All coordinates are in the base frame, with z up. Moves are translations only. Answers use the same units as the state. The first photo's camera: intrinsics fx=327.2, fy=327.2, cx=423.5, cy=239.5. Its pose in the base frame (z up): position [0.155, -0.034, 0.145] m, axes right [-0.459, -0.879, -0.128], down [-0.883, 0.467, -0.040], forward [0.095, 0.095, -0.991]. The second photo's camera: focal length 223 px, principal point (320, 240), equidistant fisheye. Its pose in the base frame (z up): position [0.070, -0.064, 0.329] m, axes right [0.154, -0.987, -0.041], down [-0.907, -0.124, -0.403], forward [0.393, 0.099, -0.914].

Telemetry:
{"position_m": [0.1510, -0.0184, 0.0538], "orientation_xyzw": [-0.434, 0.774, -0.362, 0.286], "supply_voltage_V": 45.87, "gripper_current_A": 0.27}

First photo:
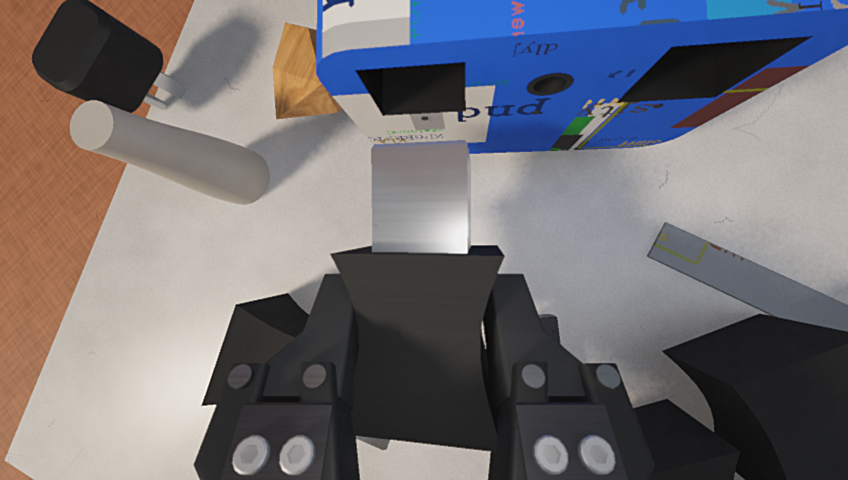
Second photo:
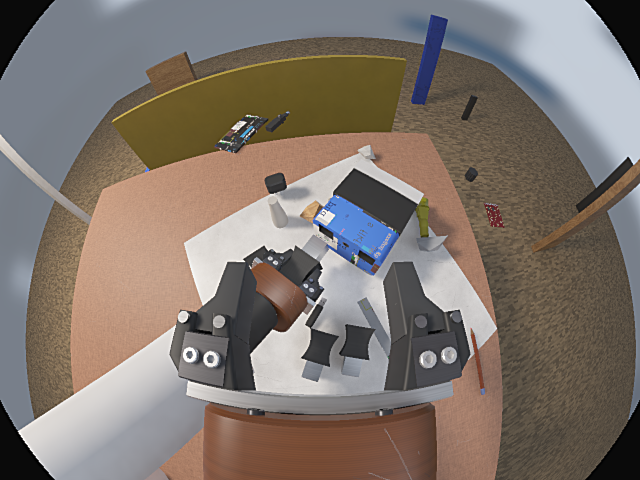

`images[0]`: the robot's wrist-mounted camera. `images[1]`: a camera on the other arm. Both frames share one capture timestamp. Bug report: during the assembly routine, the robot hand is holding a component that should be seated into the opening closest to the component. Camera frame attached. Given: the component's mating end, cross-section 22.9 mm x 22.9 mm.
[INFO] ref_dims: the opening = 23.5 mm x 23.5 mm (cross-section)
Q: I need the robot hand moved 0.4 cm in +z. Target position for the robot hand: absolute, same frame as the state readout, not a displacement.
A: [0.1510, -0.0184, 0.0578]
